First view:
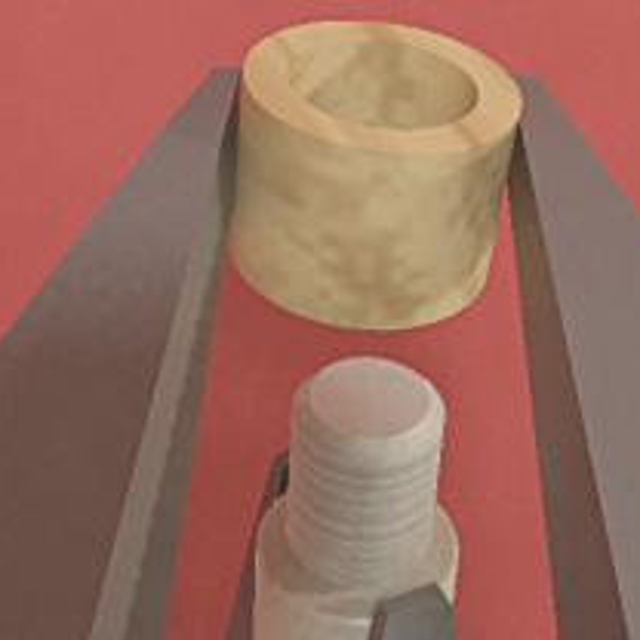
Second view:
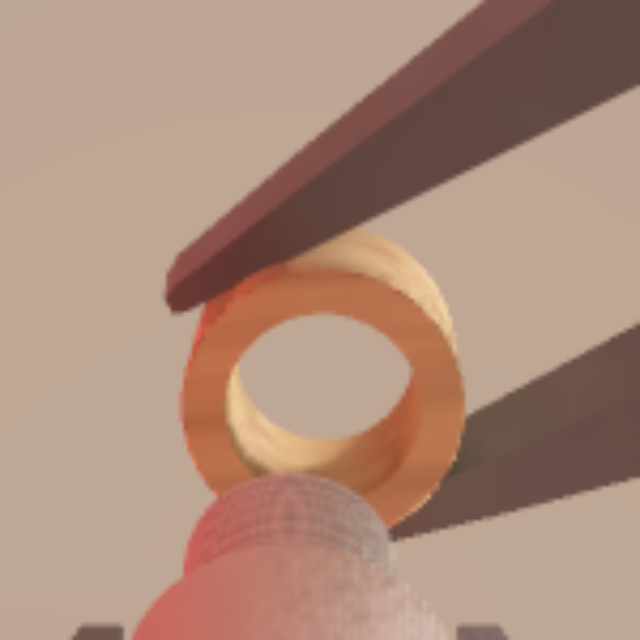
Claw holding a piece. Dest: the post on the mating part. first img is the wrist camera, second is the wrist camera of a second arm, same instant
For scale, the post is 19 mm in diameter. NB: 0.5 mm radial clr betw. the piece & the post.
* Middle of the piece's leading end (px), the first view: (358, 250)
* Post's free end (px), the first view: (369, 396)
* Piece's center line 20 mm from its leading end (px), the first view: (381, 91)
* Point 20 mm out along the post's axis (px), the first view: (380, 263)
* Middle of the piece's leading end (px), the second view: (322, 411)
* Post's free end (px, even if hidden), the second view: (290, 561)
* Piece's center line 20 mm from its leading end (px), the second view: (324, 357)
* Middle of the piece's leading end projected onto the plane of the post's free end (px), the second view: (327, 512)
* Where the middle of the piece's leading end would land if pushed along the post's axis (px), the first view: (346, 424)
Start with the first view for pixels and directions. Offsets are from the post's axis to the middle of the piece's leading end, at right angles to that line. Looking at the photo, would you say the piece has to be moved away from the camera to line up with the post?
Yes
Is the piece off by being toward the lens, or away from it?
Toward the lens, 5 mm.
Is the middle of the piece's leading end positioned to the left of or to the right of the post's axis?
Left
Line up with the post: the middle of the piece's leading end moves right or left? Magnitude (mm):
Right, 3 mm
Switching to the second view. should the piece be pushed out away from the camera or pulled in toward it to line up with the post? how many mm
pushed out away from the camera, 5 mm
